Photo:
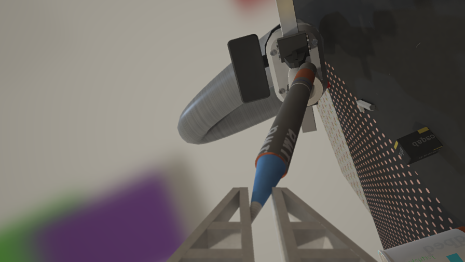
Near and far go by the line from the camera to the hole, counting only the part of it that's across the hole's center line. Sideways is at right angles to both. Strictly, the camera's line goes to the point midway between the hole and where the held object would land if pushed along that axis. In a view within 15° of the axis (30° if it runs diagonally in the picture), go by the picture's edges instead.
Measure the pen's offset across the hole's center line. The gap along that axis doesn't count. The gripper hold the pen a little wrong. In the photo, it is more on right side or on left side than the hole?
Right side

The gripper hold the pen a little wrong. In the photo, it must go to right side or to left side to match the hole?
Left side

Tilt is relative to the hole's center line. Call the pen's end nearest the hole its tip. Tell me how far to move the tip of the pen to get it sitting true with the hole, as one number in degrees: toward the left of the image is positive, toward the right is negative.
11°

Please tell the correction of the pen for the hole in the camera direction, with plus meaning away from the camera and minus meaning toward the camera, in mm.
+14 mm

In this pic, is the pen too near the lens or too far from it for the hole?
Too near

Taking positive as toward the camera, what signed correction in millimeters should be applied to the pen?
-14 mm
